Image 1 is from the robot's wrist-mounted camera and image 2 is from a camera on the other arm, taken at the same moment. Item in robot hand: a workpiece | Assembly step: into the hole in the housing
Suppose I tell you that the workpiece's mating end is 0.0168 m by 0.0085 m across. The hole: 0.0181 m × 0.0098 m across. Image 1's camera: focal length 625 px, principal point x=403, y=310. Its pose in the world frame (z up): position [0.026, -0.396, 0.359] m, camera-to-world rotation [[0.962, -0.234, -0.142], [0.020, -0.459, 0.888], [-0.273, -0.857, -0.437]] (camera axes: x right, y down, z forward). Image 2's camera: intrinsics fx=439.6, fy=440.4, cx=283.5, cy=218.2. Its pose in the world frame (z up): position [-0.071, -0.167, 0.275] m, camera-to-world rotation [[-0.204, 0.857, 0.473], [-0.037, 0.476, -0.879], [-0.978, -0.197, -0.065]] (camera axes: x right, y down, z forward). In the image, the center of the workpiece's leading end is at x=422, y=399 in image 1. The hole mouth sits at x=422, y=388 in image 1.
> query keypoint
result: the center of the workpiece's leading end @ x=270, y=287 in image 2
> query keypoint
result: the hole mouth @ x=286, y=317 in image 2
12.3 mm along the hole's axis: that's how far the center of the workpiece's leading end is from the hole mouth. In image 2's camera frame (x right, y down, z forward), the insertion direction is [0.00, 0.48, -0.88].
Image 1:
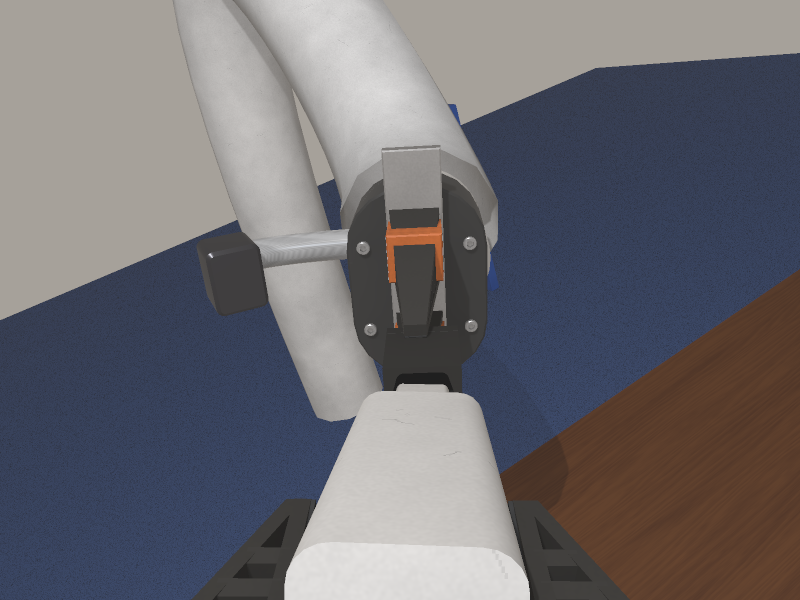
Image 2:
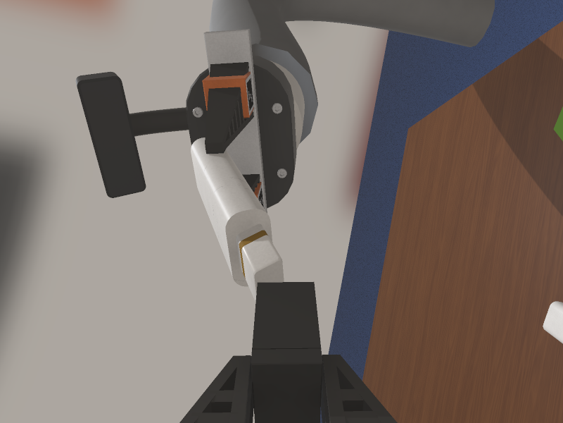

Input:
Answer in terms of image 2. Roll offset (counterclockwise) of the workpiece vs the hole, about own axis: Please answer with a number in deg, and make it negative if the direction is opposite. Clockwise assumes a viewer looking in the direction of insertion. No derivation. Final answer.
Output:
-3

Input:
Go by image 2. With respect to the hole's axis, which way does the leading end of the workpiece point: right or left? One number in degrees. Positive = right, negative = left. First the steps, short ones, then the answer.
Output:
Leading end at x=270, y=287
50 mm back along its center line: x=230, y=207
If it were straight, that would be at x=273, y=203
The difference has a component of 43.1 px left
At about 2.71 px/mm, that's 43.1 / 2.71 = 15.9 mm
Its rear end leans asin(15.9 / 50) = 19° that way, so its leading end points right
Answer: +19

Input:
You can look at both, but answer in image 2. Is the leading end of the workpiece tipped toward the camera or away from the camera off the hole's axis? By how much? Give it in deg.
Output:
0°
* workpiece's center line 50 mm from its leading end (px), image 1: x=416, y=471
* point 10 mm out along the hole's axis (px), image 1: x=422, y=408
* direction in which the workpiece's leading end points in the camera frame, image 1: [0.05, -0.11, 0.99]
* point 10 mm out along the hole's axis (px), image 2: x=285, y=292
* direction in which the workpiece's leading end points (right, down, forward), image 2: [0.32, 0.46, -0.83]
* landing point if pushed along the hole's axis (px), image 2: x=269, y=318
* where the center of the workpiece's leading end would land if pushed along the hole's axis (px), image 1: x=422, y=374

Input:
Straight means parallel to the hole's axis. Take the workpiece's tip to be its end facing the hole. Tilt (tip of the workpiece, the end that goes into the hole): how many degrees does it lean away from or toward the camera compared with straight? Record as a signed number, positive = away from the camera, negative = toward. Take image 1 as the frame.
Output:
19°

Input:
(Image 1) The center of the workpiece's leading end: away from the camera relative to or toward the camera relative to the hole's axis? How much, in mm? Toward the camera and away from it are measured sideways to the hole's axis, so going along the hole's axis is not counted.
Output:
toward, 4.2 mm

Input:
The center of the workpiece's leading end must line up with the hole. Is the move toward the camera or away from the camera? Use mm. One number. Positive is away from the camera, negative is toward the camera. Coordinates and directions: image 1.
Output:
+4.2
